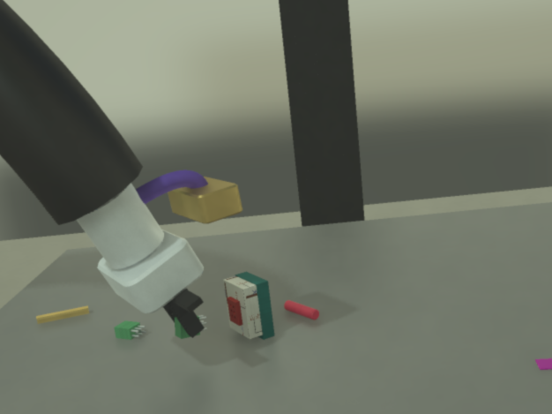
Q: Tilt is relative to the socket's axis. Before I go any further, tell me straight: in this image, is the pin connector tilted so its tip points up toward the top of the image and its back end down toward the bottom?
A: No
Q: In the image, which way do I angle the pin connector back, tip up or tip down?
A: Tip up
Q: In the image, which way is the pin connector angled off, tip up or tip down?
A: Tip down
